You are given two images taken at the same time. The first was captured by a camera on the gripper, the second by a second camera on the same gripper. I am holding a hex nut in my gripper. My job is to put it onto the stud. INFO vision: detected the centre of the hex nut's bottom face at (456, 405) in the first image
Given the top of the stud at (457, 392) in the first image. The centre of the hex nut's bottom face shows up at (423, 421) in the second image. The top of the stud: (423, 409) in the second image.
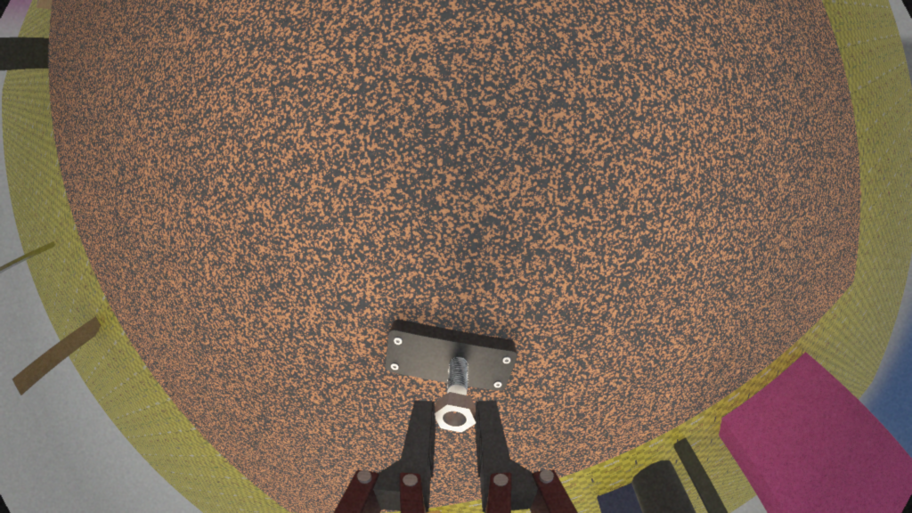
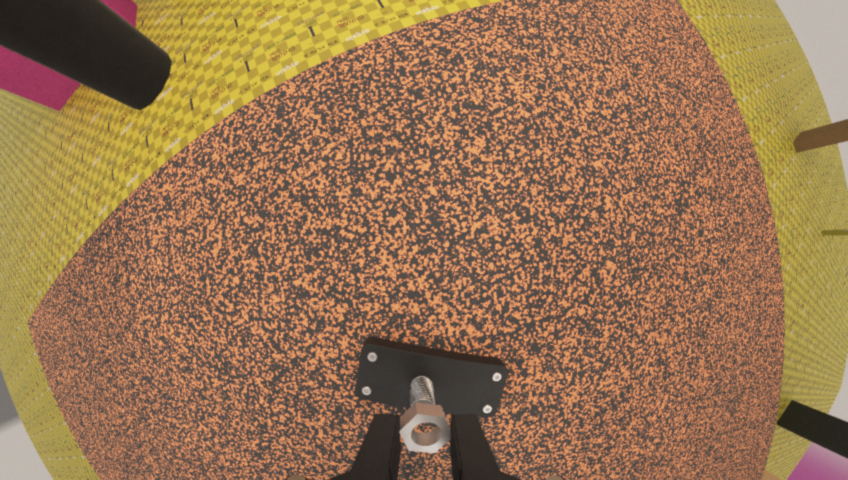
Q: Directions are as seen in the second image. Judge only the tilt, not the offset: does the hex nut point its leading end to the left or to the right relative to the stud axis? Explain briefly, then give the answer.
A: Leading end at (423, 421)
10 mm back along its center line: (426, 437)
If it were straight, that would be at (424, 437)
The difference has a component of 2.1 px to the right
At about 3.02 px/mm, that's 2.1 / 3.02 = 0.7 mm
Its tail end leans asin(0.7 / 10) = 4° that way, so its leading end points to the left
Answer: left
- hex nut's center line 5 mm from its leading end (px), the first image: (455, 413)
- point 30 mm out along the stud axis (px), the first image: (454, 441)
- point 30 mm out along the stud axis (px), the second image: (425, 456)
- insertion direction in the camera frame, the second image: [-0.05, 0.01, 1.00]
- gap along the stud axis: 9.1 mm
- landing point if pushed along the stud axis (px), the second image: (423, 409)
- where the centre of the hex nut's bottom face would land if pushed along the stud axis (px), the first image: (457, 391)

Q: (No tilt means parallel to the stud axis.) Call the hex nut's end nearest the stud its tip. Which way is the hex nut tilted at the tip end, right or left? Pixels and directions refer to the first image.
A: Right

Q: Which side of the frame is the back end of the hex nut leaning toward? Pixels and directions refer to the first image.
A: Left
